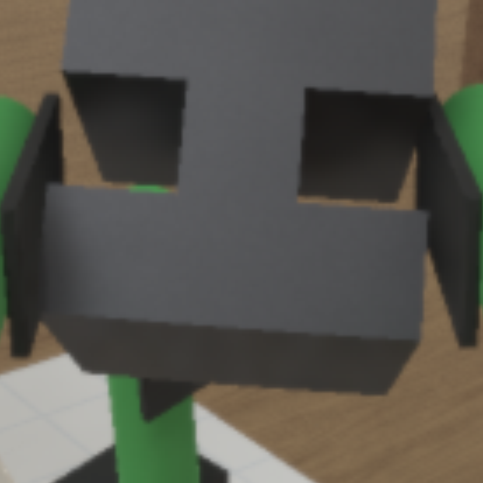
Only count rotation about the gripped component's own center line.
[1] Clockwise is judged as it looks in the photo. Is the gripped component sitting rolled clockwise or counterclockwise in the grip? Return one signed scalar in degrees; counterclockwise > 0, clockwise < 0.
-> -6

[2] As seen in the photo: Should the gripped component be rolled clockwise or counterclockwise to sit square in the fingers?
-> Counterclockwise

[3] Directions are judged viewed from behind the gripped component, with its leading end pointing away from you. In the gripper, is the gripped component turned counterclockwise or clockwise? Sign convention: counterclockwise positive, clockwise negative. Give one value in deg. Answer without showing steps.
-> -6
